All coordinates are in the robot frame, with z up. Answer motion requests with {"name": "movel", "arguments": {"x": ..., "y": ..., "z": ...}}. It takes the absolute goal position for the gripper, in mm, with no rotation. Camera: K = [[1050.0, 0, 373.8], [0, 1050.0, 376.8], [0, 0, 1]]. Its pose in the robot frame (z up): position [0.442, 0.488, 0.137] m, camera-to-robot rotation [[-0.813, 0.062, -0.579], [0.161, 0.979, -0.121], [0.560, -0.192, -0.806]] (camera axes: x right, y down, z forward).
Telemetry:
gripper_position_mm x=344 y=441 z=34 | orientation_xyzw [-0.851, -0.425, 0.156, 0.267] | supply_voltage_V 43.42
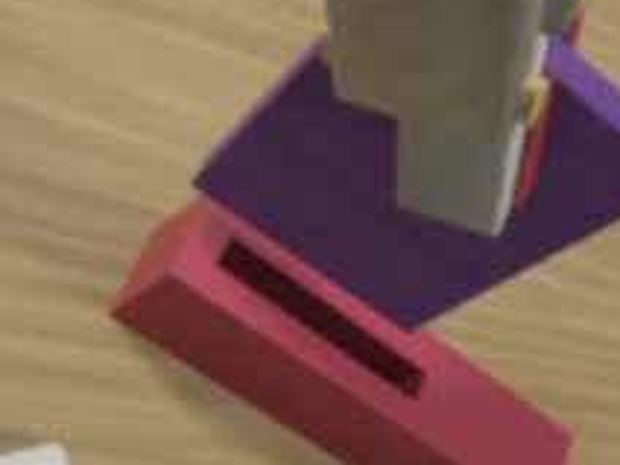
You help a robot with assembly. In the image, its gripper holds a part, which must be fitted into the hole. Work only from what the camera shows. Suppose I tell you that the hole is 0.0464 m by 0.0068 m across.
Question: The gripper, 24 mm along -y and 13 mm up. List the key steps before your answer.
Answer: Now at x=344 y=441 z=34
Move by x=0 y=-24 z=13
x: 344 + 0 = 344
y: 441 - 24 = 417
z: 34 + 13 = 47
Answer: {"name": "movel", "arguments": {"x": 344, "y": 417, "z": 47}}

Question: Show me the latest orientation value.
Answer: [-0.851, -0.425, 0.156, 0.267]

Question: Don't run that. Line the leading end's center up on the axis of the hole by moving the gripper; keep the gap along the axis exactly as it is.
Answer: {"name": "movel", "arguments": {"x": 336, "y": 452, "z": 34}}
